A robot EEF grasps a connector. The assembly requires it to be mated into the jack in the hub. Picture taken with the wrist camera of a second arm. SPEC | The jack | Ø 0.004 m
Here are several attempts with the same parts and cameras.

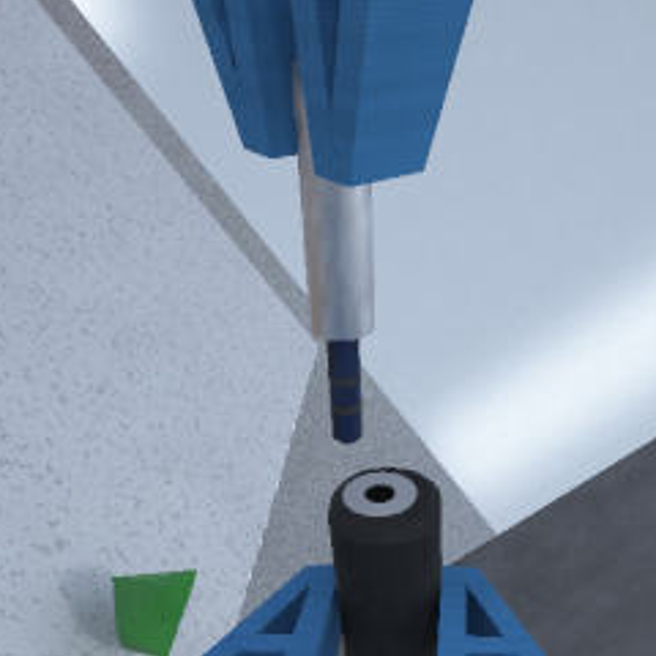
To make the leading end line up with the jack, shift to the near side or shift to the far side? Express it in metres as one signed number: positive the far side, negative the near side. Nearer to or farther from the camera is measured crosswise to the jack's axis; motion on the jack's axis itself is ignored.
0.0023

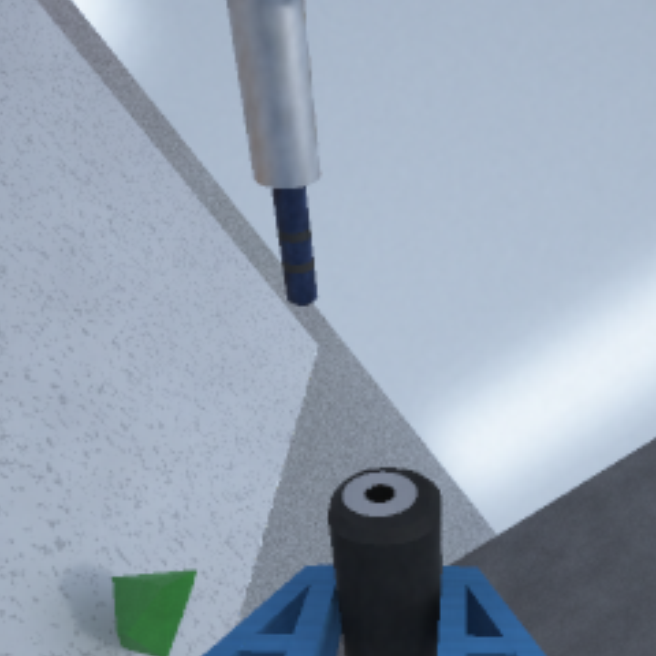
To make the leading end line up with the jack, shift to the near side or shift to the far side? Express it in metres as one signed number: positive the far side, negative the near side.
-0.0067

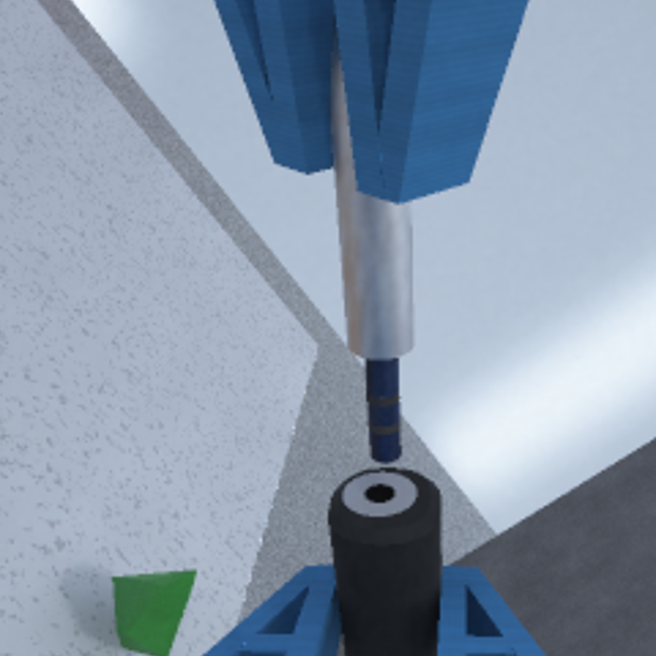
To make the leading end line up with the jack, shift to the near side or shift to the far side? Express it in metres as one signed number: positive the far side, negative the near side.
0.0069

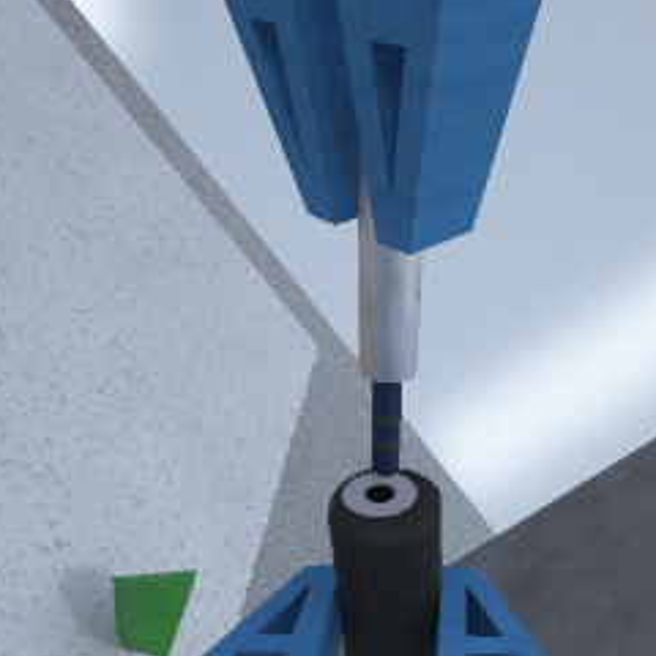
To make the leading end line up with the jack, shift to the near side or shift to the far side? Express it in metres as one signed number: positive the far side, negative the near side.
-0.0006

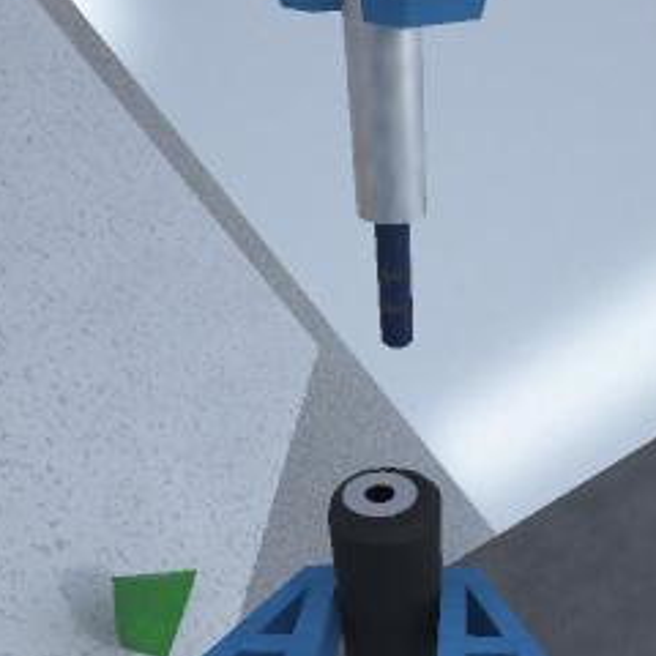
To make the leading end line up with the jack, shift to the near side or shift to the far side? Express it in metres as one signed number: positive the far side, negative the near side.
0.0016

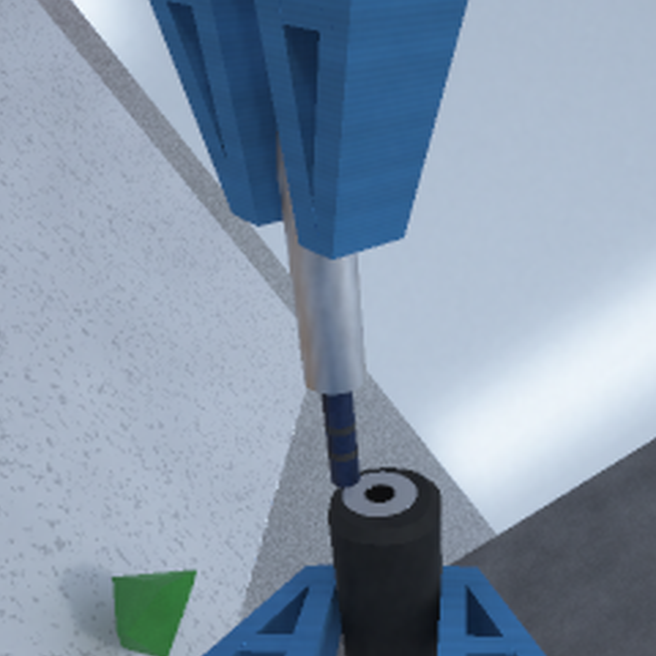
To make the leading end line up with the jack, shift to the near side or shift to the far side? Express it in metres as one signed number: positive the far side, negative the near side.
0.0030
